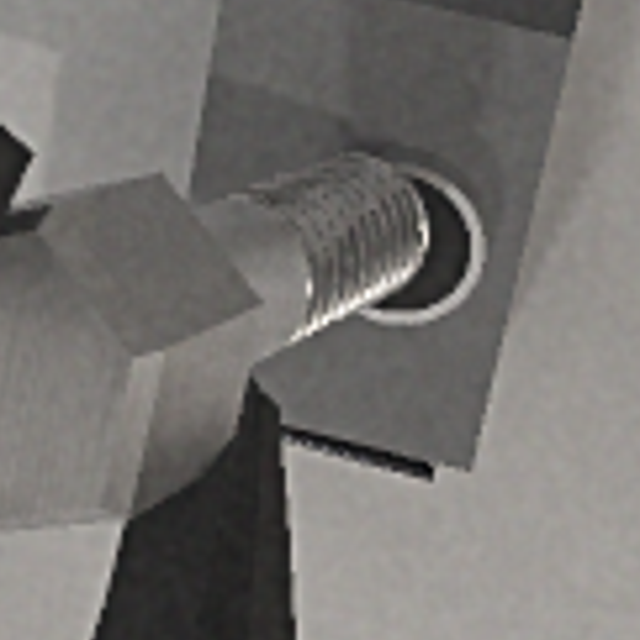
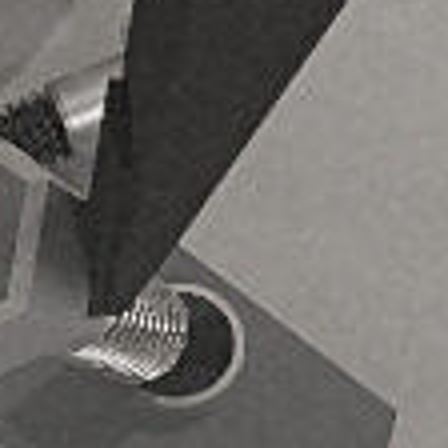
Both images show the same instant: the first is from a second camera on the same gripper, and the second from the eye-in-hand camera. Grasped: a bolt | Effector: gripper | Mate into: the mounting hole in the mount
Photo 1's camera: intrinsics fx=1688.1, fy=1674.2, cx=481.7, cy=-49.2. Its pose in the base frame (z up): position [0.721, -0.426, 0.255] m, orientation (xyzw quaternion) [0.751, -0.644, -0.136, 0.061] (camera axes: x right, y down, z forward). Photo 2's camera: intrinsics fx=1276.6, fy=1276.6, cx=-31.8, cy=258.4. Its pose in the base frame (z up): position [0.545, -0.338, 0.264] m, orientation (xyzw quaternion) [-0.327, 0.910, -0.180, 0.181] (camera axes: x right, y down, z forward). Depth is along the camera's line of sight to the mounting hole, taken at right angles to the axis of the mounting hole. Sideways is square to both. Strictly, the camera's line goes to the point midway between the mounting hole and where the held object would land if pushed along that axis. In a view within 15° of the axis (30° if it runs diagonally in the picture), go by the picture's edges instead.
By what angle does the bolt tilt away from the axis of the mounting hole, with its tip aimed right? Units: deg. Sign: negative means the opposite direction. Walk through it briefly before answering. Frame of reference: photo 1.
Tip at [366, 223]
50 mm back along its center line: [134, 323]
If it were straight, that would be at [276, 421]
The difference has a component of 170.5 px left
At about 9.35 px/mm, that's 170.5 / 9.35 = 18.2 mm
Its back end leans asin(18.2 / 50) = 21° that way, so its tip points right
So: 21

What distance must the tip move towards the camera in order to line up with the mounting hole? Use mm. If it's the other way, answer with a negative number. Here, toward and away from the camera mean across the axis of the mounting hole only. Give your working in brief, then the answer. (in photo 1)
Photo 1: tip at [366, 223], mounting hole at [395, 244]
Photo 2: tip at [139, 330], mounting hole at [176, 343]
Let g be the gap along the axis, d the offset away from photo 1's camera, and s the offset to the right in photo 1
s ≈ -4.7 mm
In photo 1 it looks -1.1 mm out along the axis: 0.46 g + 0.89 d + 0.02 s = -1.1
In photo 2 it looks 3.4 mm out along the axis: 0.39 g - 0.81 d + 0.43 s = 3.4
Solving: g = 5.6 mm, d = -4.0 mm
So: -4.0

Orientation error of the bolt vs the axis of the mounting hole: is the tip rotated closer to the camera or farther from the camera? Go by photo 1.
Farther
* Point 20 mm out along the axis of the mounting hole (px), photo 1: [367, 312]
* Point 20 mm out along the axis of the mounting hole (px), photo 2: [168, 298]
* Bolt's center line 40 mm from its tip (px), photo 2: [35, 282]
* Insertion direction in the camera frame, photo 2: [0.21, 0.45, 0.87]
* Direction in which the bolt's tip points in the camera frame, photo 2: [0.52, 0.23, 0.82]
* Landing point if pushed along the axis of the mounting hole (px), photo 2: [142, 342]
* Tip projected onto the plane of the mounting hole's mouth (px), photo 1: [374, 206]
